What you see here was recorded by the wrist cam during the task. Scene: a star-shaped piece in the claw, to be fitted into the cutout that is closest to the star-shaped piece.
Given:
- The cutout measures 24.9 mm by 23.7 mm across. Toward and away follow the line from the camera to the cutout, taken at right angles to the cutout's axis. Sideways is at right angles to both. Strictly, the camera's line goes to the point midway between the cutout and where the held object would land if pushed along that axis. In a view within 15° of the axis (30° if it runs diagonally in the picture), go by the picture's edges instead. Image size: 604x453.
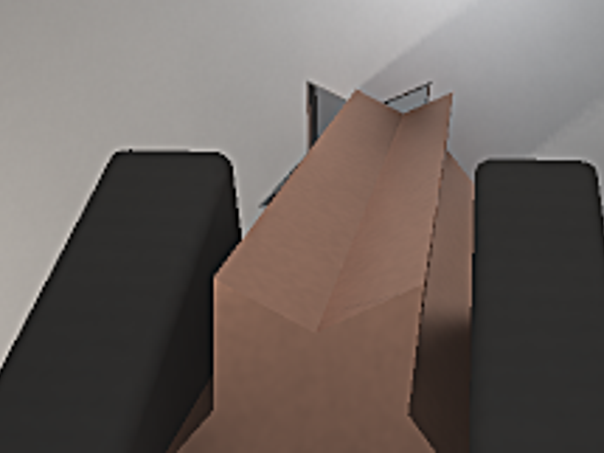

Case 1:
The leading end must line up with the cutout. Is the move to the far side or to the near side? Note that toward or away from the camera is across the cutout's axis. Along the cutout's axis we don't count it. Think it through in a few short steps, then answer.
Leading end at (401, 162), cutout at (363, 173)
Gap along the axis ≈ 0.2 mm
Pushed straight in, it lands at (401, 162)
Its miss has a component of 25.6 px to the near side
Scale that way ≈ 8.51 px/mm
Offset = 25.6 / 8.51 = 3.0 mm
Answer: far side

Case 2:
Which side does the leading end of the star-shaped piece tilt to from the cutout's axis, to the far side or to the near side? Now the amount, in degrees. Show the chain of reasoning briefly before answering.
Leading end at (401, 162)
50 mm back along its center line: (330, 382)
If it were straight, that would be at (330, 382)
The difference has a component of 0.0 px to the far side
At about 17.26 px/mm, that's 0.0 / 17.26 = 0.0 mm
Its tail end leans asin(0.0 / 50) = 0° that way
Answer: 0 deg

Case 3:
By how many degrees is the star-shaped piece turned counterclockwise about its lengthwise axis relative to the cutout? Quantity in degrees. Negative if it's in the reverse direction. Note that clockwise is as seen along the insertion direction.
0
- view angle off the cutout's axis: 17 deg
